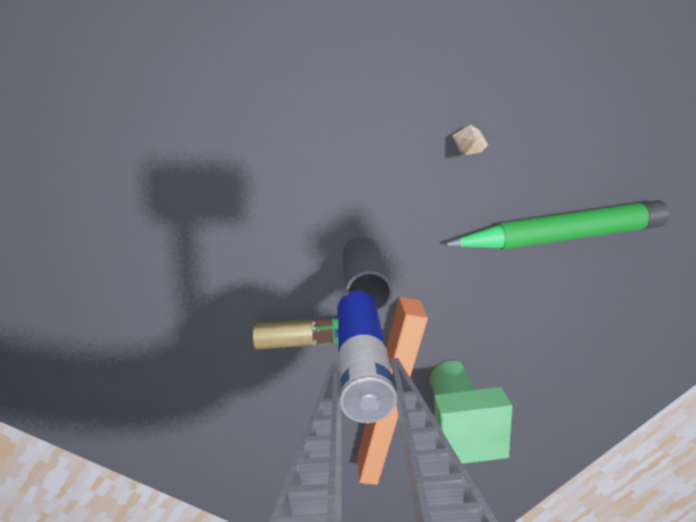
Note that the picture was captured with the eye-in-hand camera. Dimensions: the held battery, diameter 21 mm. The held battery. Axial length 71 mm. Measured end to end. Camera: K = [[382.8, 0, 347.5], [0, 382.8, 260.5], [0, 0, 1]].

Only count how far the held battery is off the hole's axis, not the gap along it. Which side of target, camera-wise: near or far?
Far.

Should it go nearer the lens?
Yes

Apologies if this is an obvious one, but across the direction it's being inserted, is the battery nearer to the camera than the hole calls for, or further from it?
further

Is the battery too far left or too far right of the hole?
left

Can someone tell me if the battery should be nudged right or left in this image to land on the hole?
It should be nudged right.

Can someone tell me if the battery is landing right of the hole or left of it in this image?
It's landing left of it.
